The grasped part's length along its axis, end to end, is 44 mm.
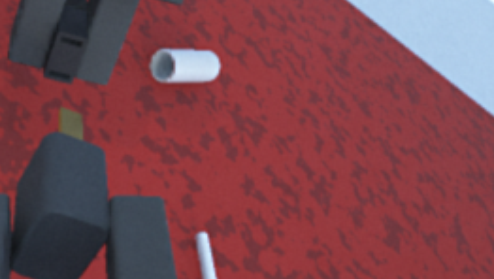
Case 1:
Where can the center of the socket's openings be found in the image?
(65, 58)
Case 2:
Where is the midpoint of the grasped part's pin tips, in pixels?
(60, 128)
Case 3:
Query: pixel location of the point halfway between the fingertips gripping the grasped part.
(59, 226)
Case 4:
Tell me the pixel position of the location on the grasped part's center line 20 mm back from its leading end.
(60, 177)
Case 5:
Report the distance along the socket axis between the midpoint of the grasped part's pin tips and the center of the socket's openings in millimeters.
29.5 mm
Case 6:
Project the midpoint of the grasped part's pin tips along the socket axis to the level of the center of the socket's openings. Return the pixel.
(61, 71)
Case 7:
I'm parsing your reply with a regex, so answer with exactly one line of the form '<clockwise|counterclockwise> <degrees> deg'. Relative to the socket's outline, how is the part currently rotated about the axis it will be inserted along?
clockwise 7 deg
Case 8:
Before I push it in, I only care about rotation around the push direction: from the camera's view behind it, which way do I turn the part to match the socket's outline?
Counterclockwise
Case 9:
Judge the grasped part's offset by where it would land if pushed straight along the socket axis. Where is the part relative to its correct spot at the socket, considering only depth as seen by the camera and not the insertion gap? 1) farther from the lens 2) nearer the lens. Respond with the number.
1
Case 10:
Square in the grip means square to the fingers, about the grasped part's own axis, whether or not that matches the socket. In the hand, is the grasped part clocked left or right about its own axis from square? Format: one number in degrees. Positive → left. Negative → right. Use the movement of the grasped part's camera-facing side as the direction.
-24
